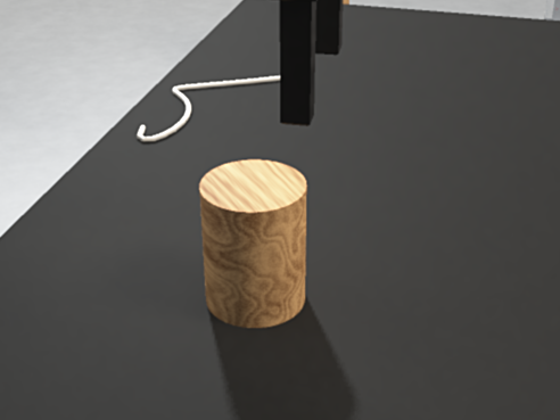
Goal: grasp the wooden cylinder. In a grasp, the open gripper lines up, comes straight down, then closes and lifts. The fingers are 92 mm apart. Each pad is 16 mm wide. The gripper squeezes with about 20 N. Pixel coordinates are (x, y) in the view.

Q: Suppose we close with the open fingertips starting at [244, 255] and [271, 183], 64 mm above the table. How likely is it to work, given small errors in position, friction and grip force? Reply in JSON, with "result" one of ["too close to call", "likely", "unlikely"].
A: {"result": "likely"}
